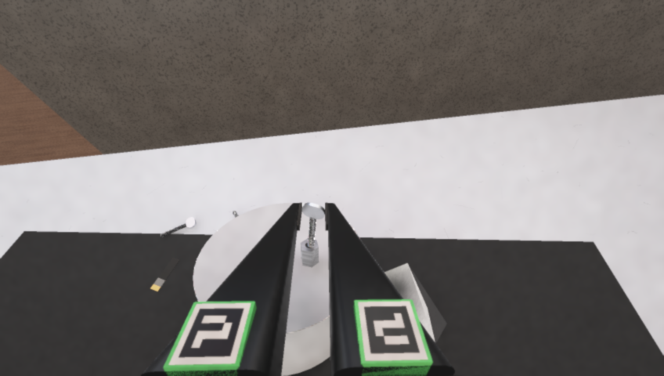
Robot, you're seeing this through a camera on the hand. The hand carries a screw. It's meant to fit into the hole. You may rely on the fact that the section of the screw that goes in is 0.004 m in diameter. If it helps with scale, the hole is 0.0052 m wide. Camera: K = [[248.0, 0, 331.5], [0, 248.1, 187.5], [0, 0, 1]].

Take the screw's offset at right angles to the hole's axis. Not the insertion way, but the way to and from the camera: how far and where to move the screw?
2 mm farther from the camera

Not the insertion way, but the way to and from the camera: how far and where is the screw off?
2 mm too close to the camera

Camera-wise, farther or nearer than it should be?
Nearer

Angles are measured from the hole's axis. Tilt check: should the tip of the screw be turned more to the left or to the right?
right

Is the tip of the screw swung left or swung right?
It's swung left.

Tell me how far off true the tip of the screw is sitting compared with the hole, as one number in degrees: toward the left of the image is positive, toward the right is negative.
4°

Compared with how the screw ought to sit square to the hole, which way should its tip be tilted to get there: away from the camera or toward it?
Toward it

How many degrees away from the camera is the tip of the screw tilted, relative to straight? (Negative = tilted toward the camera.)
7°

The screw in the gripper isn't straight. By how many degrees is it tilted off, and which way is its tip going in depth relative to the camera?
7°, tip away from the camera
